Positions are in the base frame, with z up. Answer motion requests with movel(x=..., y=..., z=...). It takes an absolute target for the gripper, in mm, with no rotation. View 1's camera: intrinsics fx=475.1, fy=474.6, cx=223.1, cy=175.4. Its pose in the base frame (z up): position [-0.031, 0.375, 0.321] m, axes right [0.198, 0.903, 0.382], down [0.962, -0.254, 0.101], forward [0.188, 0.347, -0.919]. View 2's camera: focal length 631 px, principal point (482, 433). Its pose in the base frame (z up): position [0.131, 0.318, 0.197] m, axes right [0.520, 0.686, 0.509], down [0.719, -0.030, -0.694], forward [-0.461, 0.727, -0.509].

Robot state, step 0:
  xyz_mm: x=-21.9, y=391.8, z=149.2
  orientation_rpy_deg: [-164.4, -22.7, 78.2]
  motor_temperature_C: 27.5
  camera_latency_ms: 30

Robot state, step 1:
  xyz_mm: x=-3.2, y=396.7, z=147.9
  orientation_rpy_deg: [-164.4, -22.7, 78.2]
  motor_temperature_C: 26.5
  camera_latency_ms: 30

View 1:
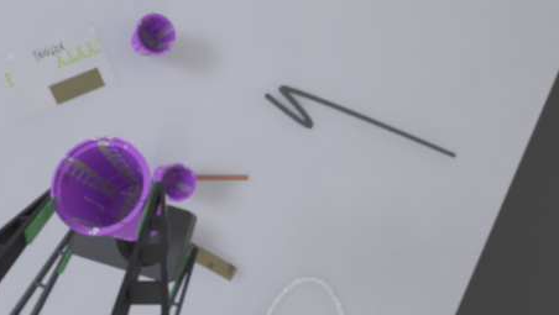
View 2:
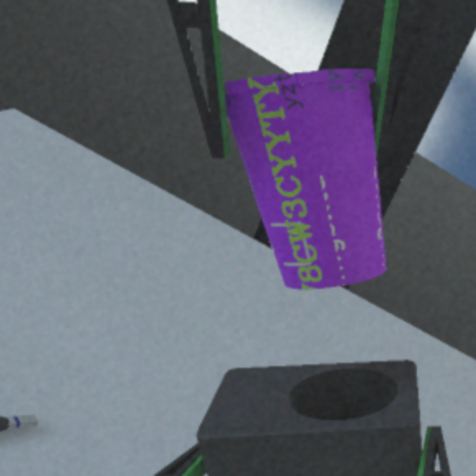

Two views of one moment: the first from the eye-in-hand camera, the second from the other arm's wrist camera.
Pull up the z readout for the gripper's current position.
147.9
